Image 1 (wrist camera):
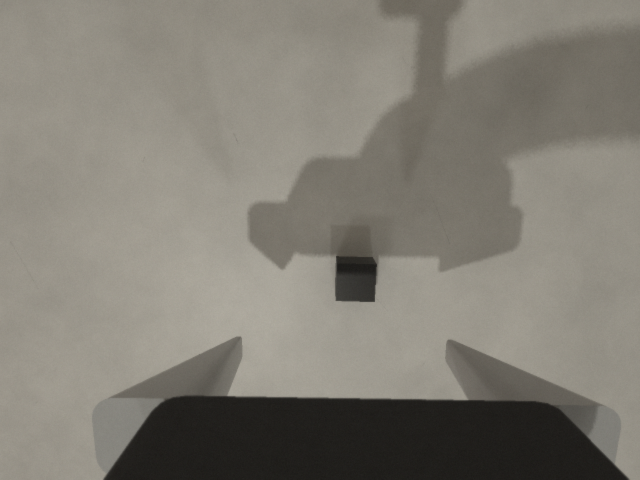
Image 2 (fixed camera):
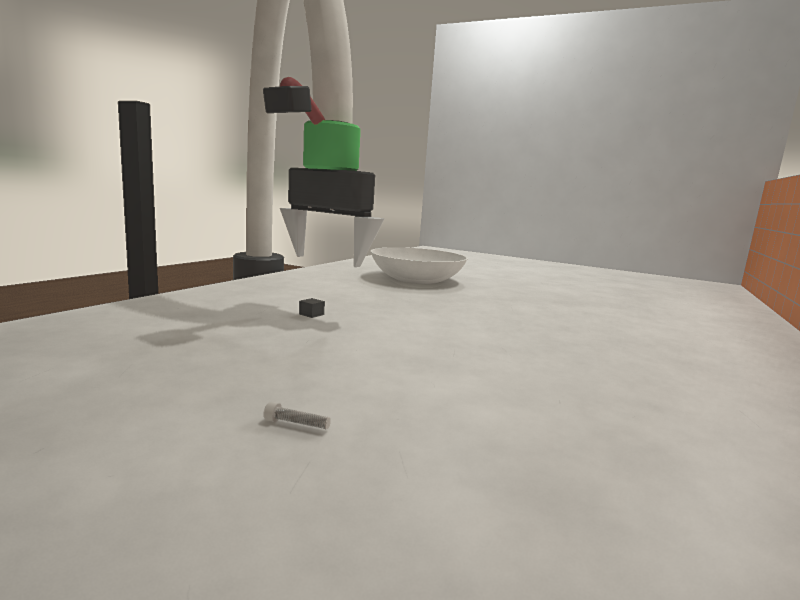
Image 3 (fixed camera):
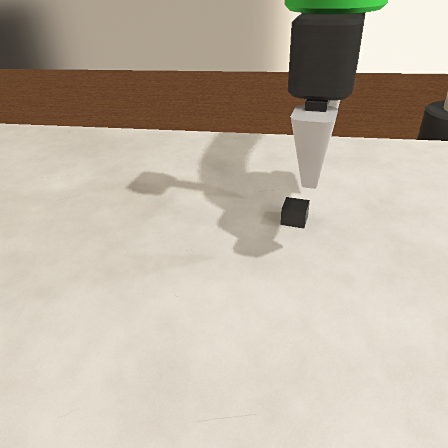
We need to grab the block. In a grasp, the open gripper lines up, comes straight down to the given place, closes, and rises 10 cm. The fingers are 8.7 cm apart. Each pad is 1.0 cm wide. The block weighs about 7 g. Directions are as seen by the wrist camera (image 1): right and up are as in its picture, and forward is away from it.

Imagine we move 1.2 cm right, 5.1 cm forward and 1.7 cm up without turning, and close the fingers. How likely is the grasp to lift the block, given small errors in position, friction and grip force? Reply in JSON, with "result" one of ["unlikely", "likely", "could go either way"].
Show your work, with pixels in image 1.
Open fingertips: (282, 291) and (438, 294)
Their height above the table: 1.2 cm
Way in: clear.
The fingers overlap it by 0.5 cm from their tips.
Width at the pads: 2.1 cm
Once gripped, the pads press on it head-on.
Weight: about 7 g
Center of mass: (354, 278), 0.8 cm horizontally from the middle of where it's gripped
The pads can hold that.
Answer: {"result": "likely"}

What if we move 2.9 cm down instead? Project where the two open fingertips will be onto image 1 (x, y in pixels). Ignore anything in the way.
(242, 414) and (445, 417)

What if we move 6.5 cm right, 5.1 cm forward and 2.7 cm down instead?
(375, 369) and (530, 372)

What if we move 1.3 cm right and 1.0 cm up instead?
(271, 324) and (475, 327)

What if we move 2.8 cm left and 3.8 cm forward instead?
(204, 326) and (368, 329)
